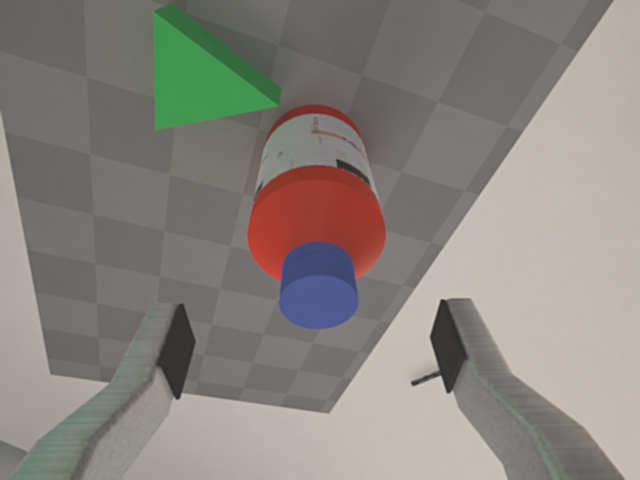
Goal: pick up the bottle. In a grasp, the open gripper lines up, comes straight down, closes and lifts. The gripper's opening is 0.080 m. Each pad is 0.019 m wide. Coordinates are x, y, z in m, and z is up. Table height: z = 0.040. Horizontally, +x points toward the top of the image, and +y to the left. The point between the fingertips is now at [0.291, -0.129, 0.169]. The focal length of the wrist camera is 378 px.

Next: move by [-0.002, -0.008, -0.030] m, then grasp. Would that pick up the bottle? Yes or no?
Yes

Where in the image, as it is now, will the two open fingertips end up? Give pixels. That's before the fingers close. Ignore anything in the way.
[230, 266] and [433, 262]
